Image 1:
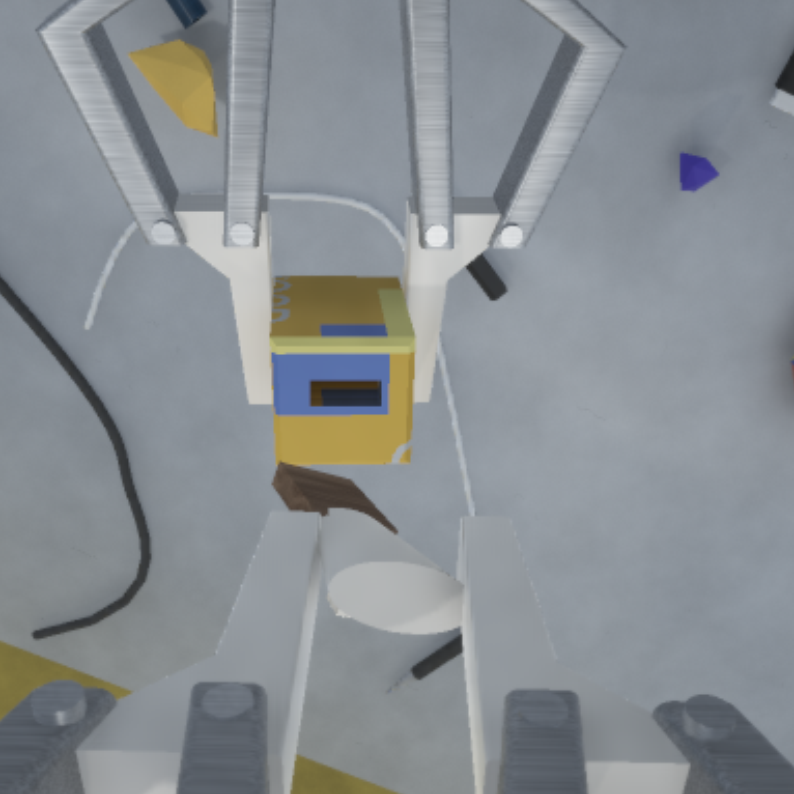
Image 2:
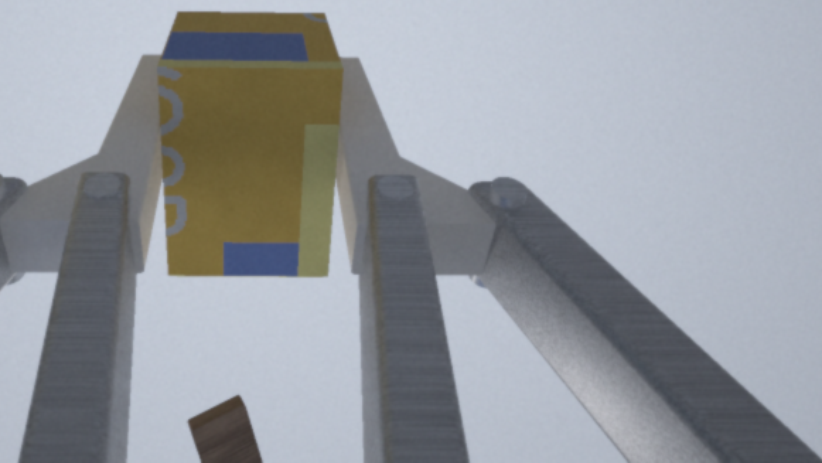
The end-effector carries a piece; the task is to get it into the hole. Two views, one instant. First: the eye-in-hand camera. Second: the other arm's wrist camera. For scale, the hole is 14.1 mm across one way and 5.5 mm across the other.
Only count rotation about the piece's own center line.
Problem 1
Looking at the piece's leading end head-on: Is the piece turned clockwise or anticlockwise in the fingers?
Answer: anticlockwise
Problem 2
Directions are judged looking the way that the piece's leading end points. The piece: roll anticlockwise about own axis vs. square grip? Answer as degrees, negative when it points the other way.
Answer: -19
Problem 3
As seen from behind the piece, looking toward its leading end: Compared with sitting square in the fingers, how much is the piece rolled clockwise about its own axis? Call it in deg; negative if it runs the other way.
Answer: 19
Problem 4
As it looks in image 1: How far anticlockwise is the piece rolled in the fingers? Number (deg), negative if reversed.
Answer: -19
